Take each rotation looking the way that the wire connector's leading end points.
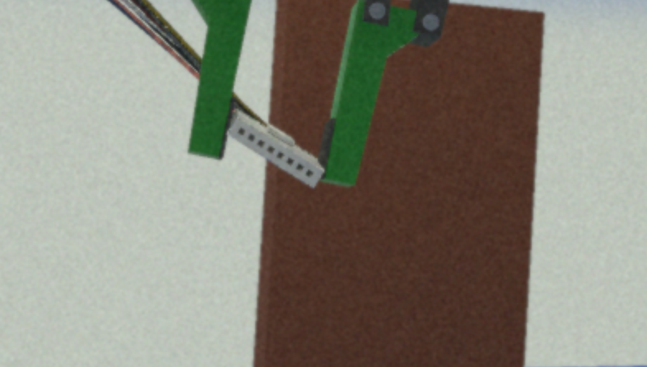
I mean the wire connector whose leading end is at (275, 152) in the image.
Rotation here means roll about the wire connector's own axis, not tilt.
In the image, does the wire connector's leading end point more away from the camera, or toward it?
toward

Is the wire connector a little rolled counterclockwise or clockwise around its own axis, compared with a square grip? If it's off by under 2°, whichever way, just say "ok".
counterclockwise
